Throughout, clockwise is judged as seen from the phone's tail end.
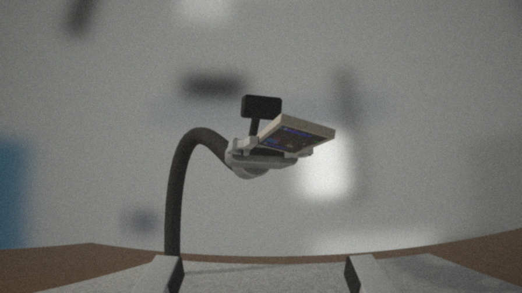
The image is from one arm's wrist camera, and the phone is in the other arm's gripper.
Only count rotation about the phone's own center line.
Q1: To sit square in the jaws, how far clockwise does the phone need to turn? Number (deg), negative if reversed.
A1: 10.8
